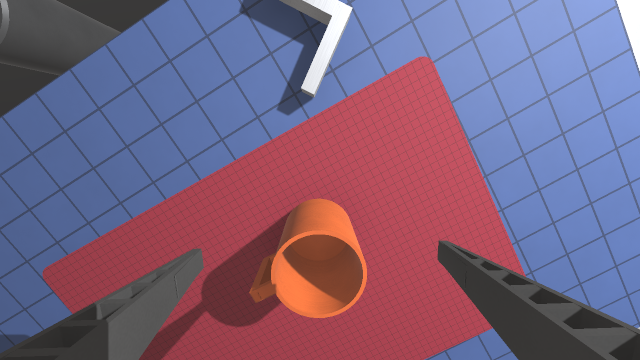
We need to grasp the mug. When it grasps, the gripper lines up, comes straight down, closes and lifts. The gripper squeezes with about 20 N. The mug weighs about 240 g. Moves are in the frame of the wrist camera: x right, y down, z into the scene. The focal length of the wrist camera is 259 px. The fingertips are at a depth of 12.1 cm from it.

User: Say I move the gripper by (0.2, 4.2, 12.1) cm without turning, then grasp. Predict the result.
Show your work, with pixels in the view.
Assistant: Open fingertips: (263, 263) and (380, 259)
Their height above the table: 7.4 cm
Way in: clear.
The fingers overlap it by 2.4 cm from their tips.
Width at the pads: 8.0 cm
Once gripped, the pads press on it head-on.
Weight: about 240 g
Center of mass: (313, 248), 1.0 cm horizontally from the middle of where it's gripped
The pads can hold that.
Answer: It's held firmly, and lifts cleanly.

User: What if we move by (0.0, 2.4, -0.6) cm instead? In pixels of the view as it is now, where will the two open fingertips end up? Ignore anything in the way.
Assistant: (196, 316) and (443, 308)

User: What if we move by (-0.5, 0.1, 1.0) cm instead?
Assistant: (202, 253) and (419, 246)

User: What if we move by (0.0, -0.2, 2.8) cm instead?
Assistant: (224, 240) and (415, 233)

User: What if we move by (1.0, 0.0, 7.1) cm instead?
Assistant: (259, 229) and (407, 224)

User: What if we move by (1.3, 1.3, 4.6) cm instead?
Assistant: (255, 257) and (426, 251)

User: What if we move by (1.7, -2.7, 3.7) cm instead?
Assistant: (258, 194) and (437, 189)

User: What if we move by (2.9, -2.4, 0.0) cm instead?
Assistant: (264, 205) and (498, 198)
